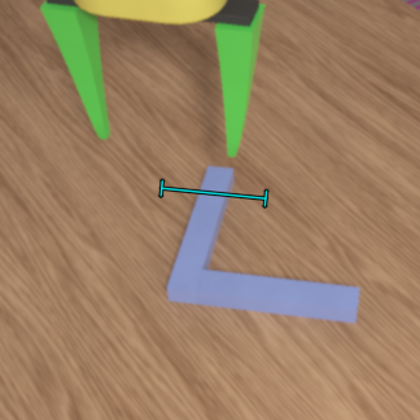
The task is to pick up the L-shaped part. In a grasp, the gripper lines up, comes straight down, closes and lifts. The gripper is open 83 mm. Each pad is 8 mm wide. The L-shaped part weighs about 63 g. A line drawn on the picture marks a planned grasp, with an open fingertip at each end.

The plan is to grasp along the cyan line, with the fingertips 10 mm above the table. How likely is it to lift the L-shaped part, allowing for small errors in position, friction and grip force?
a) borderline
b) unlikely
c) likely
c
